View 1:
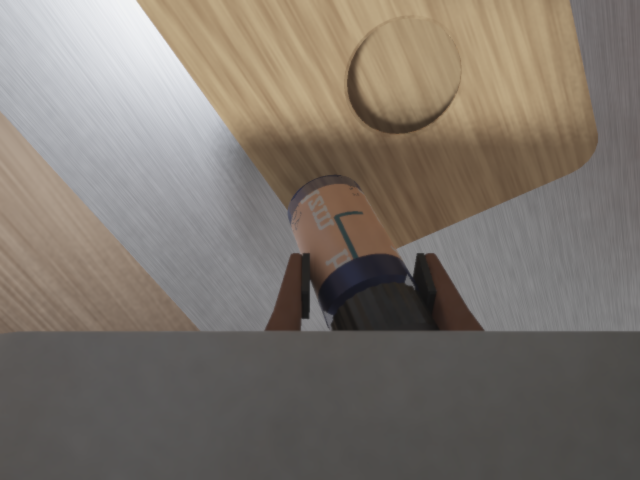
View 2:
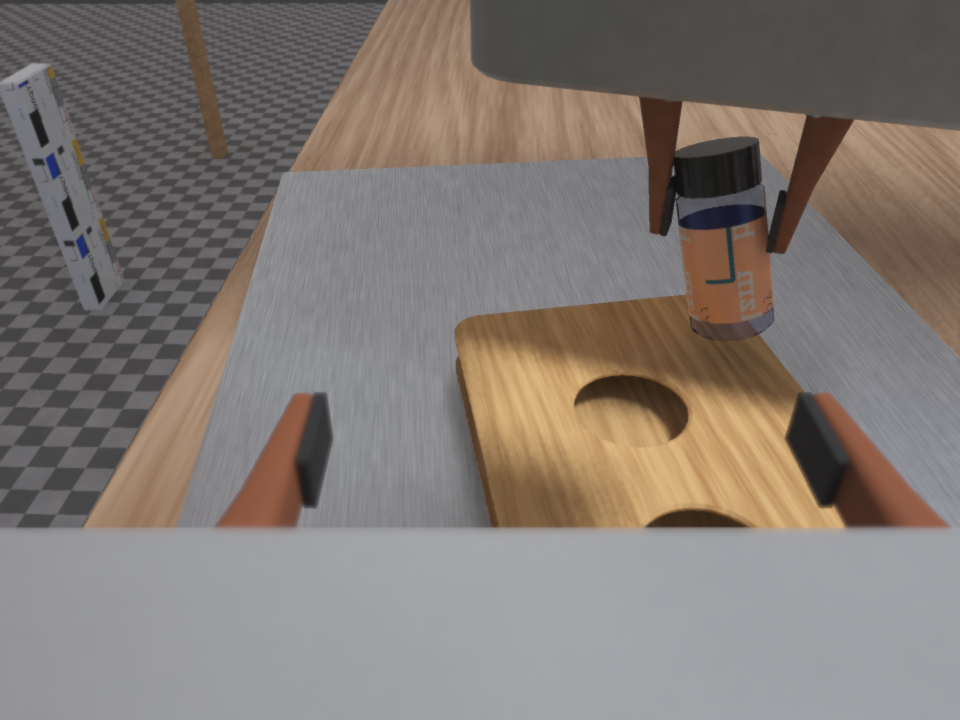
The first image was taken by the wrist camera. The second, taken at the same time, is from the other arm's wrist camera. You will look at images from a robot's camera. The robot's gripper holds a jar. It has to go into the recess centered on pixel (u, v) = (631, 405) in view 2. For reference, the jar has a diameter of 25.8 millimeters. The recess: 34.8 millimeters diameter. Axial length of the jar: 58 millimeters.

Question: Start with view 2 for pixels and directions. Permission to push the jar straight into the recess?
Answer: Not yet. Tilt the jar's back end 16 degrees right and 10 degrees to the near side, pivoting on its leading end. Move the jar 26 mm left and 35 mm to the near side. Then guide it straight in.
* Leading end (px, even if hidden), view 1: [324, 203]
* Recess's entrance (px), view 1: [404, 81]
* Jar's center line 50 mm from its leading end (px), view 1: [381, 326]
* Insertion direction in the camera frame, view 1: [0.00, -0.58, 0.82]
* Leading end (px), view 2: [732, 327]
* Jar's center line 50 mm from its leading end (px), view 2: [717, 173]
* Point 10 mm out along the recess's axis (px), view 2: [634, 380]
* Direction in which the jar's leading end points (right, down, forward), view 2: [0.21, 0.90, 0.38]
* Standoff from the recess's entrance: 11 mm
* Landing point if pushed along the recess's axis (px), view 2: [725, 355]
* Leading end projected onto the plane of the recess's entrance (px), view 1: [323, 186]
